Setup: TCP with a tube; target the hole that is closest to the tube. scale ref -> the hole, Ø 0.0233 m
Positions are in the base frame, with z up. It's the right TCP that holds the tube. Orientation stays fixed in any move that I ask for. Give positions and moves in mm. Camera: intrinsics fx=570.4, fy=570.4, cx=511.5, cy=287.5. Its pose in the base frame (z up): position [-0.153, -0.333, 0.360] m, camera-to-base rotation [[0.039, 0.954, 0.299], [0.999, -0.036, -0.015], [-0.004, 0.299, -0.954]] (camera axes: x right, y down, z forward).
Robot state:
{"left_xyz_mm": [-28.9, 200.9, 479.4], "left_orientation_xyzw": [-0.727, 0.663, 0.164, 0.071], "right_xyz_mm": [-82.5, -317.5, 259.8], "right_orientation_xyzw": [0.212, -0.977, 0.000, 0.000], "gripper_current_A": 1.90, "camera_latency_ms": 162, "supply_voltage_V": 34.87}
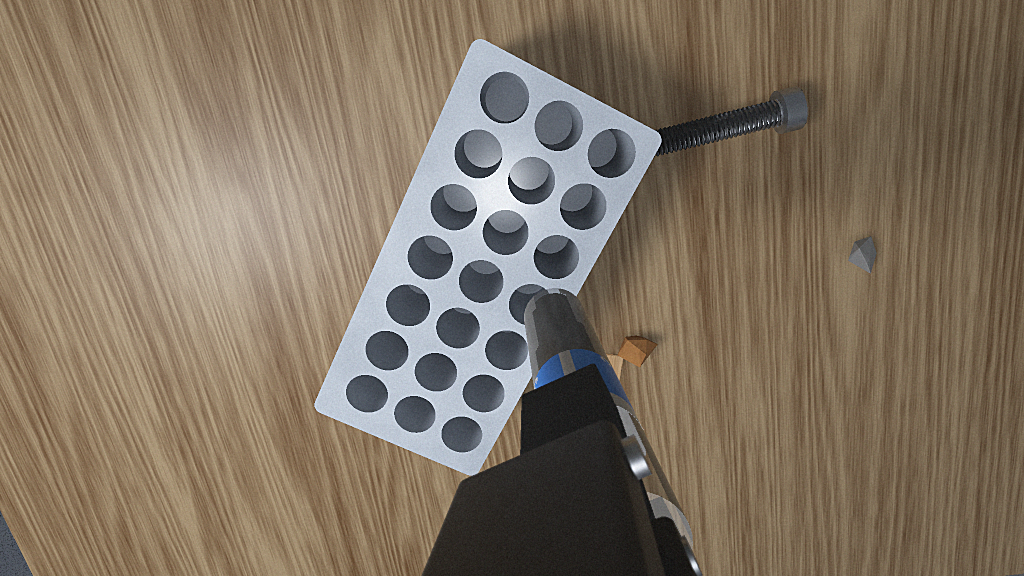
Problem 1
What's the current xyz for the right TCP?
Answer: [-82.5, -317.5, 259.8]
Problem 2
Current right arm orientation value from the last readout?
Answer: [0.212, -0.977, 0.000, 0.000]
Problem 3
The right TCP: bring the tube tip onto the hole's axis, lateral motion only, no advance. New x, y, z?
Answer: [-83.6, -310.7, 259.8]
